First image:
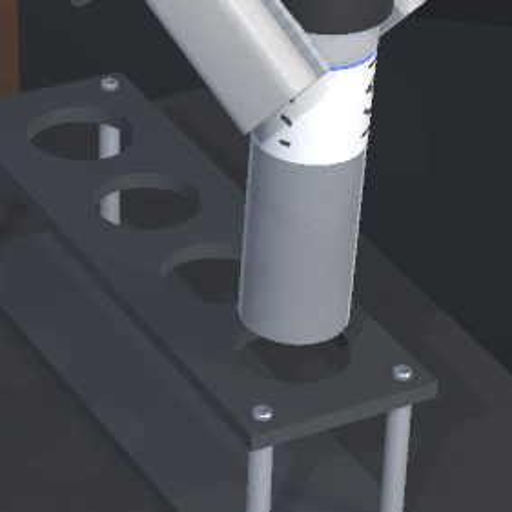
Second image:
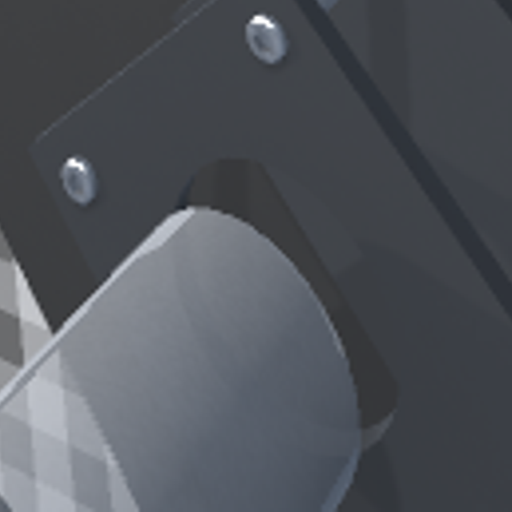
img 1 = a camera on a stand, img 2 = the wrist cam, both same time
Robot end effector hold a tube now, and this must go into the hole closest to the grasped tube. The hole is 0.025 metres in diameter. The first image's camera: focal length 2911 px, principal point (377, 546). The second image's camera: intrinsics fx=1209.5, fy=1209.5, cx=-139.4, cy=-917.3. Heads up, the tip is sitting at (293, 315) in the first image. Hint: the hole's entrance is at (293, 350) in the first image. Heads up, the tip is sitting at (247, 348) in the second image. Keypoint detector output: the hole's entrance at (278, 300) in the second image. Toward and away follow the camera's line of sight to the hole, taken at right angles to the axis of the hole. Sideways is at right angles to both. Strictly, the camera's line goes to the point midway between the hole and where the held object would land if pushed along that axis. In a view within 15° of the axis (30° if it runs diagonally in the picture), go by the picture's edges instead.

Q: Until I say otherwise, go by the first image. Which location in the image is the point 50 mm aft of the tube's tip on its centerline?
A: (311, 109)

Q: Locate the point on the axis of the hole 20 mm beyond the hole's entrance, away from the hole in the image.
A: (297, 270)

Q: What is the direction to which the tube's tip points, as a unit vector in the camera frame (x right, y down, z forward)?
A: [-0.09, 0.78, 0.62]

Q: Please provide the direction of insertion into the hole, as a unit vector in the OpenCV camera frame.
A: [-0.06, 0.79, 0.61]

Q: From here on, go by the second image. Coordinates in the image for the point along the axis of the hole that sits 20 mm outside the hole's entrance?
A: (198, 424)

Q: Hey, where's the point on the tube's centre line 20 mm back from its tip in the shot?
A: (150, 477)

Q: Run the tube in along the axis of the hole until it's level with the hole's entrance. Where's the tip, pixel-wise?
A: (280, 297)

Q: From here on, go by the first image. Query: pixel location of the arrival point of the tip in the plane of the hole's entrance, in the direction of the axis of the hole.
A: (291, 350)

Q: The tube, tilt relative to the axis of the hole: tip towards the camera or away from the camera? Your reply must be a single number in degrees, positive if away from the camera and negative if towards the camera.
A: 1

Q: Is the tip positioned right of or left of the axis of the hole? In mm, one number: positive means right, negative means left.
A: -0.3
